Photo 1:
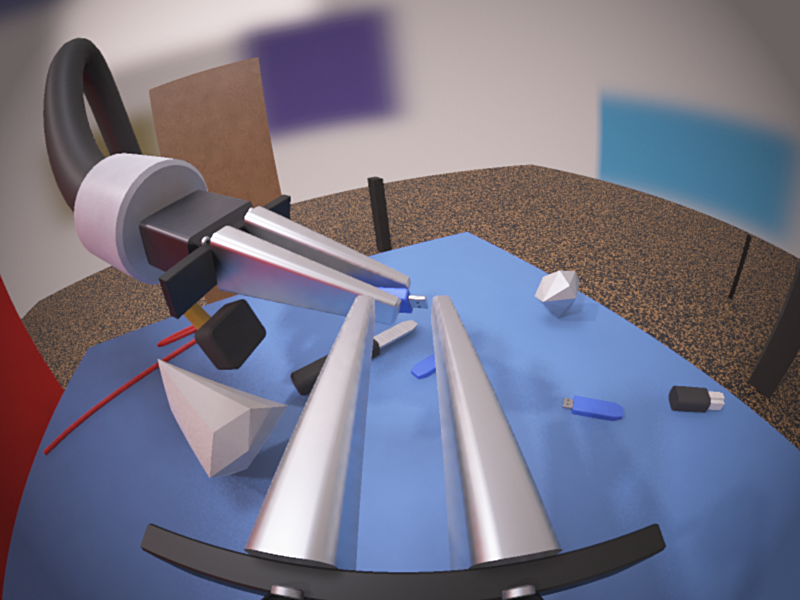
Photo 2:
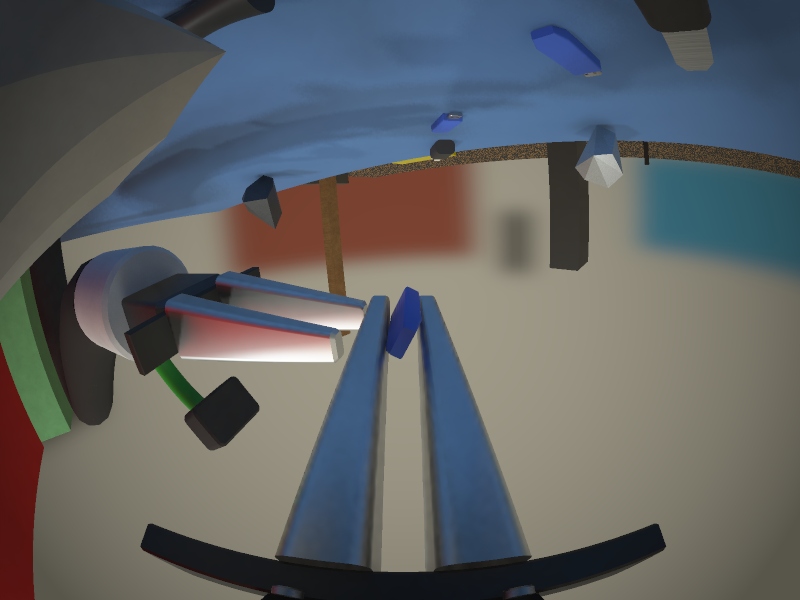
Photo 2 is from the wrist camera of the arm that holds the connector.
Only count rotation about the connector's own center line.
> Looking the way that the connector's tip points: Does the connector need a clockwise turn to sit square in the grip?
no
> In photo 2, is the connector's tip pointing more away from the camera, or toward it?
away
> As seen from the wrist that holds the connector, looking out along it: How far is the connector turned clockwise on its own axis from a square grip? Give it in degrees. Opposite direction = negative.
26
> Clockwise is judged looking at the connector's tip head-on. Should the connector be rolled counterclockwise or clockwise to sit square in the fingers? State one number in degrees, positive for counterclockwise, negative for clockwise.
-26
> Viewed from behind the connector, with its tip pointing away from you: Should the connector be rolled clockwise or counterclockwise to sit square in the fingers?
counterclockwise
